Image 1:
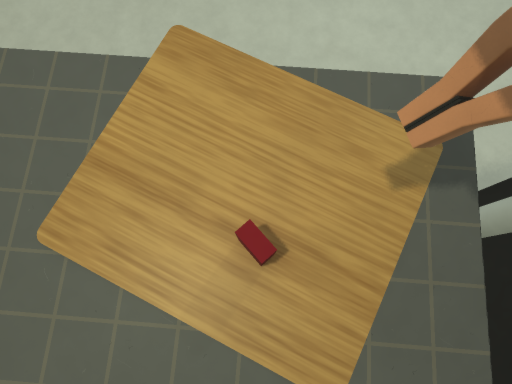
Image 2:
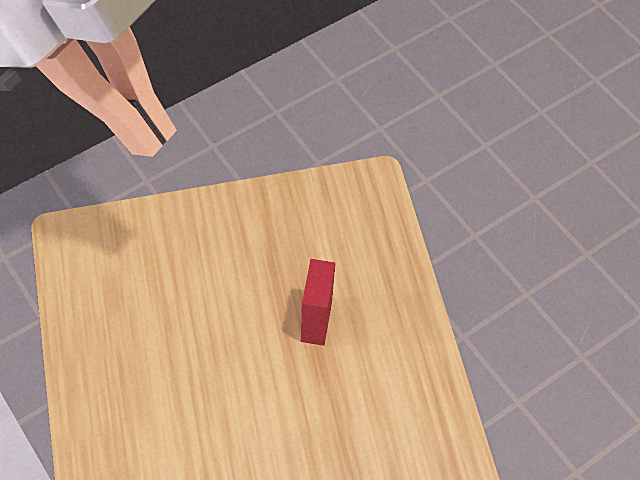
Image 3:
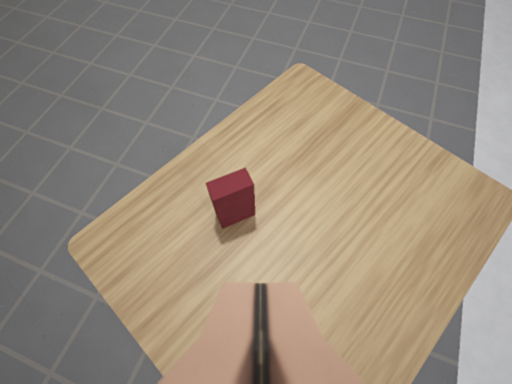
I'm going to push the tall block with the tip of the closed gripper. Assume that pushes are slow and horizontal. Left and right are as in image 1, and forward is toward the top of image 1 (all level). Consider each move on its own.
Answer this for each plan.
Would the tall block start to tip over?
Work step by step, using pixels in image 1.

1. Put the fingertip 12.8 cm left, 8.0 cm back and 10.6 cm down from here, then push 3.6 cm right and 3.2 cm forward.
Center of mass: (256, 244)
Path: (210, 276) to (255, 237)
The push is 5.6 cm up, and the edge of the base is 0.9 cm past the center of mass.
Tipping takes table friction over about 0.2, and most tables have more.
Answer: Yes.

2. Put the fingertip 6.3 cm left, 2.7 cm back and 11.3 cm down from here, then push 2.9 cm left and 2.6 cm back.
Center of mass: (256, 244)
Path: (289, 212) to (255, 242)
The push is 4.9 cm up, and the edge of the base is 0.8 cm past the center of mass.
Tipping takes table friction over about 0.2, and most tables have more.
Answer: Yes.

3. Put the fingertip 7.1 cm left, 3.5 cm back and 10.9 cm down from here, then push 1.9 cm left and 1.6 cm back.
Center of mass: (256, 244)
Path: (279, 221) to (257, 240)
The push is 5.3 cm up, and the edge of the base is 0.8 cm past the center of mass.
Tipping takes table friction over about 0.2, and most tables have more.
Answer: Yes.
